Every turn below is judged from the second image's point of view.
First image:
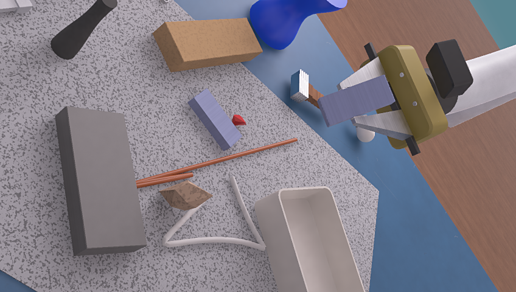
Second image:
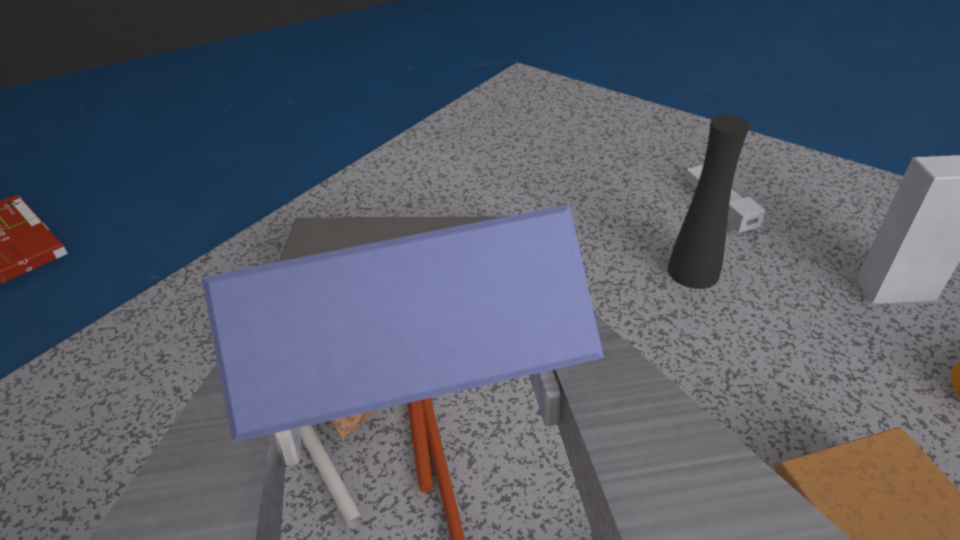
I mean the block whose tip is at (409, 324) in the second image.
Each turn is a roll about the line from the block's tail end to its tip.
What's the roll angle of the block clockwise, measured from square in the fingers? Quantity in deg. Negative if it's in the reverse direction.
-5

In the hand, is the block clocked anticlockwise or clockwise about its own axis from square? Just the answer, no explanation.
Anticlockwise
